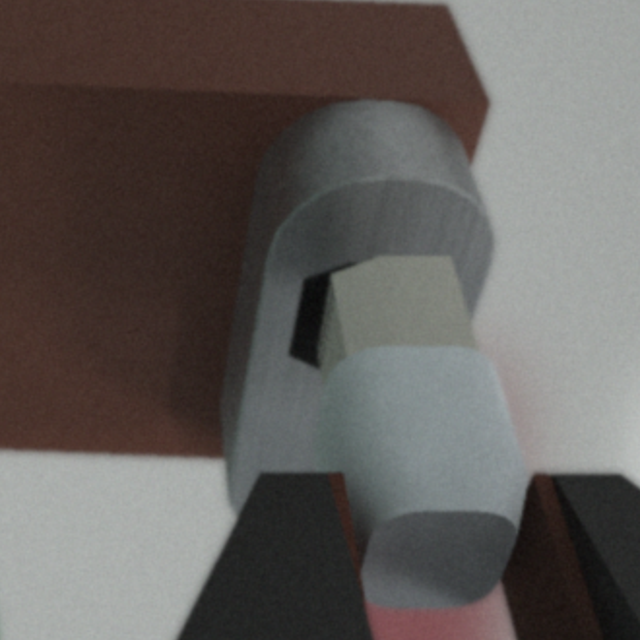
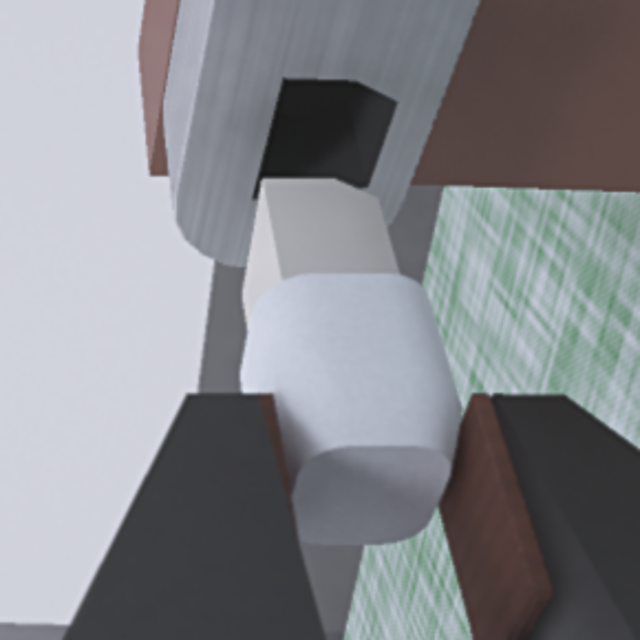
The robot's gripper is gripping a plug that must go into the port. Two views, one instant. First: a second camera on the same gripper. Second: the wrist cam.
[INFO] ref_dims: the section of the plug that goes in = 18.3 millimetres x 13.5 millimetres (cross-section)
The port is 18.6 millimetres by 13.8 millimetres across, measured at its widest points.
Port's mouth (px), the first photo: [347, 320]
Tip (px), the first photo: [379, 313]
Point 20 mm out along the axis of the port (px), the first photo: [370, 426]
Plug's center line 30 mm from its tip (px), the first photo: [422, 504]
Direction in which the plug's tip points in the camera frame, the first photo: [0.02, -0.74, 0.68]
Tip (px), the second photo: [308, 238]
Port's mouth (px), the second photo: [324, 143]
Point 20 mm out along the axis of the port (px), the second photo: [353, 267]
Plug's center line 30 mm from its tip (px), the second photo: [352, 436]
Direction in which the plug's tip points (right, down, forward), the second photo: [0.02, -0.74, 0.68]
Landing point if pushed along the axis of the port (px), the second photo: [299, 191]
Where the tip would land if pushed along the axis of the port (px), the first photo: [369, 273]
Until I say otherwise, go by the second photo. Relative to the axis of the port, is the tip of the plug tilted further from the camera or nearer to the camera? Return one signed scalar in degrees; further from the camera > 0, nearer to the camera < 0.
3
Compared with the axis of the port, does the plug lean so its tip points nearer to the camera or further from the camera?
Further
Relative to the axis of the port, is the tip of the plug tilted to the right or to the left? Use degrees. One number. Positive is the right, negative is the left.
-1
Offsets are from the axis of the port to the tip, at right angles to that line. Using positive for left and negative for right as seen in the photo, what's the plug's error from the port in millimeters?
+4.0 mm
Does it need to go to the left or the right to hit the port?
right
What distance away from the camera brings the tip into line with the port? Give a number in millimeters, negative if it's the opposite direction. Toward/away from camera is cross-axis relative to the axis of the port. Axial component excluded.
-6.6
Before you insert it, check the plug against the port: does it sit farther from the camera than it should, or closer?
Farther
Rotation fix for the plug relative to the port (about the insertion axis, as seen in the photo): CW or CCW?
CW
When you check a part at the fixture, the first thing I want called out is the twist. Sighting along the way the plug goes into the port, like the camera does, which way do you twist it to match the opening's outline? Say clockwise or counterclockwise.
clockwise
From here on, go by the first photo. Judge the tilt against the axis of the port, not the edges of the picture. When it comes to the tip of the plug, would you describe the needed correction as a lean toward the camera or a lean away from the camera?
Away
